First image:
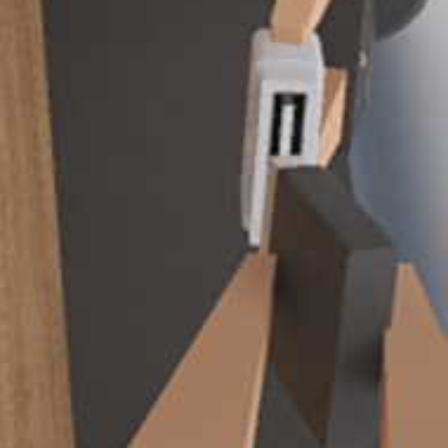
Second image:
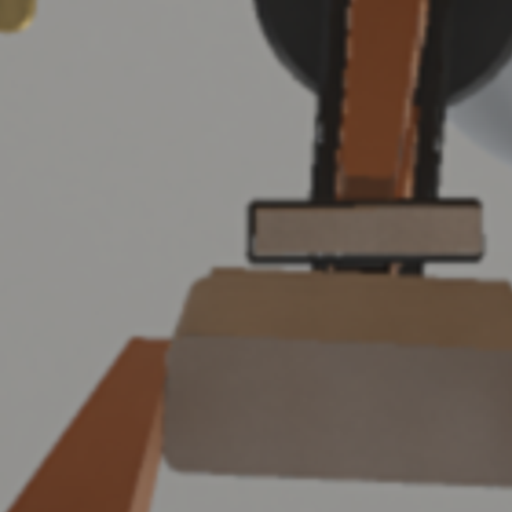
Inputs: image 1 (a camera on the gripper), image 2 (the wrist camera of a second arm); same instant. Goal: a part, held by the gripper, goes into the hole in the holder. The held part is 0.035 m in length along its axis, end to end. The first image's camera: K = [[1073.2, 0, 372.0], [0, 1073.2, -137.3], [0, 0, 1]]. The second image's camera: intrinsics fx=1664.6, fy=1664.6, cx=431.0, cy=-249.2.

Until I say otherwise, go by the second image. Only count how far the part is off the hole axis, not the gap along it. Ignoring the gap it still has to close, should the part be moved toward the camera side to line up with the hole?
No
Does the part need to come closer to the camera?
No.
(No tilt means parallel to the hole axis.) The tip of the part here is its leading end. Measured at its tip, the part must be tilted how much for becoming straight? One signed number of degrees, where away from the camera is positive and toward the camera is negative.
+18.1°
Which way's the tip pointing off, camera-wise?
Toward the camera.
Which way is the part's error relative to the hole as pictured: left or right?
Right
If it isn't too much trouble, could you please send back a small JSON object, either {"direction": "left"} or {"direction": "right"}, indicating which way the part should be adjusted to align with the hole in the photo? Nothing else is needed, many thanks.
{"direction": "left"}
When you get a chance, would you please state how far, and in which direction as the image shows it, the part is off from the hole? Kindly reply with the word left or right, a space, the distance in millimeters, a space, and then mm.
right 1 mm
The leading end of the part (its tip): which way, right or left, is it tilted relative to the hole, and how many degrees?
Right, 4.0°
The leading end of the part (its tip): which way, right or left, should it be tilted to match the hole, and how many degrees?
Left, 4.0°
